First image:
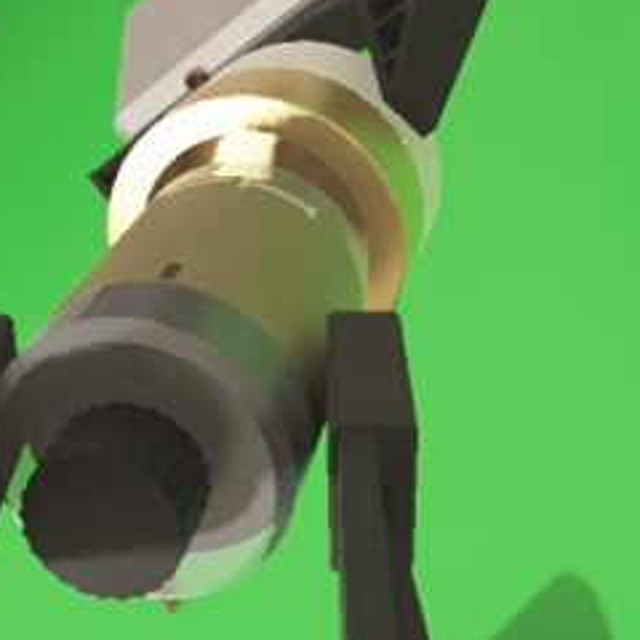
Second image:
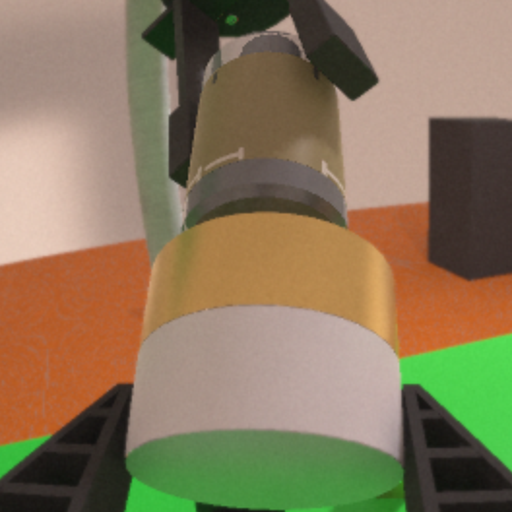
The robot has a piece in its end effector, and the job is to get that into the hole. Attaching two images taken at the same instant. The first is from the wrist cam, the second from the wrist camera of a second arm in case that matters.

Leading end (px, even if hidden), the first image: [250, 273]
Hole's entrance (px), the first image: [252, 245]
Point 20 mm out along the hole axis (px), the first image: [217, 291]
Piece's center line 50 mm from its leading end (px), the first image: [162, 422]
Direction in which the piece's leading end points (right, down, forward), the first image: [0.18, -0.42, 0.89]
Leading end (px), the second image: [264, 248]
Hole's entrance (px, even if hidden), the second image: [272, 289]
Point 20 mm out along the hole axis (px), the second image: [276, 217]
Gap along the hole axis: 12 mm
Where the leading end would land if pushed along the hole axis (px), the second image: [261, 293]
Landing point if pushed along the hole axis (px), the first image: [269, 246]

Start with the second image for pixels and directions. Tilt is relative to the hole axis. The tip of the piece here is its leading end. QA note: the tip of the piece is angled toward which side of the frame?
Right

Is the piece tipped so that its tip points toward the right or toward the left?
Its tip points toward the right.

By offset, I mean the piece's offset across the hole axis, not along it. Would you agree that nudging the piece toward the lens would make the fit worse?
No

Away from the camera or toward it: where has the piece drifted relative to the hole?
Away from it
